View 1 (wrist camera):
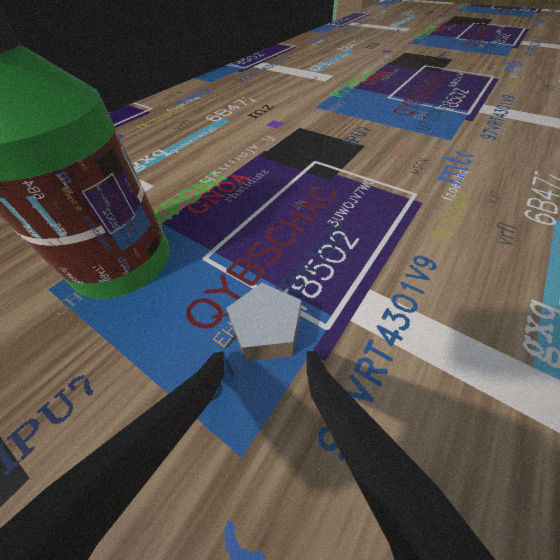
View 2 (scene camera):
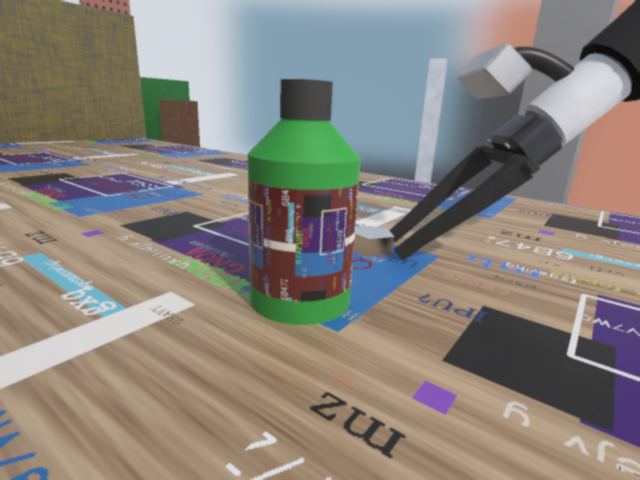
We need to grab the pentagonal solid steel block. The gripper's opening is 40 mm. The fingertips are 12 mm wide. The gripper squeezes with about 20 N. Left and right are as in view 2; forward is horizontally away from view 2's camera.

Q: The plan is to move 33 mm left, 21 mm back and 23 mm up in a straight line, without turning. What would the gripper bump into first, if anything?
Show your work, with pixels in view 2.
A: Path of the gripper's tip: (394, 245) to (361, 226)
Height above the table: 5 mm to 28 mm
After 12 mm, a finger hits the pentagonal solid steel block at (379, 229).
Answer: The pentagonal solid steel block
